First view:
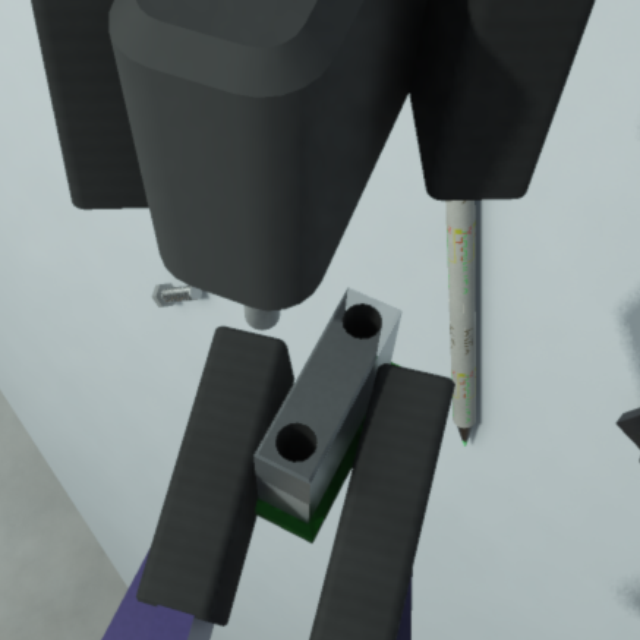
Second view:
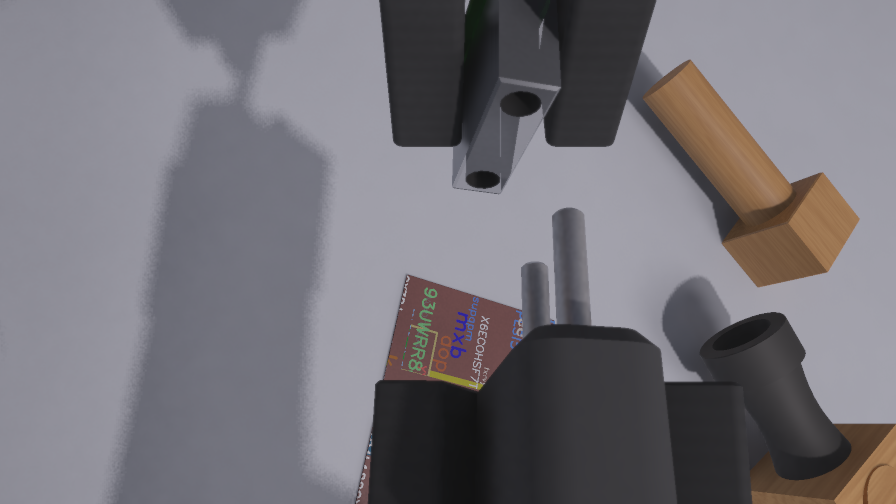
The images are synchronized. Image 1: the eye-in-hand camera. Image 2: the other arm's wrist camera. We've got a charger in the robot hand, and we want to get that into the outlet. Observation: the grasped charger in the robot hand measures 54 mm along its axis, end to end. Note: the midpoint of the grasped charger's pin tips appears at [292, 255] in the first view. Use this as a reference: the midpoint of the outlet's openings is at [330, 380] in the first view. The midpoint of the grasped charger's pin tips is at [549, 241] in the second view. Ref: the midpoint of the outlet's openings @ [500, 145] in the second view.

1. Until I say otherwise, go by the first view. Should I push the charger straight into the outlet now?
No. Twist the charger 4.8 deg clockwise, as seen from its rear end. Move the charger 5.4 mm right and 13.1 mm to the near side. Then guide it straight in.
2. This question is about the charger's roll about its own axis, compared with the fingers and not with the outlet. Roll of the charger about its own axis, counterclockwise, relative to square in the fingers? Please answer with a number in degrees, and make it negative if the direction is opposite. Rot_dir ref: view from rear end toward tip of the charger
-25.3
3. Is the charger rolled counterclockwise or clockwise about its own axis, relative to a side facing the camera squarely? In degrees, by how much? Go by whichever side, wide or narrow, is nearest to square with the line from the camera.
22.4 deg clockwise
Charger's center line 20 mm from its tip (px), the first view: [291, 156]
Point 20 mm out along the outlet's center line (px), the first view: [336, 309]
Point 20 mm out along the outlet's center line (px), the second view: [500, 277]
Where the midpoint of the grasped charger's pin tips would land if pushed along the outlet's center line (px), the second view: [547, 189]
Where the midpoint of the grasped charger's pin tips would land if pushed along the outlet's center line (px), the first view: [292, 288]
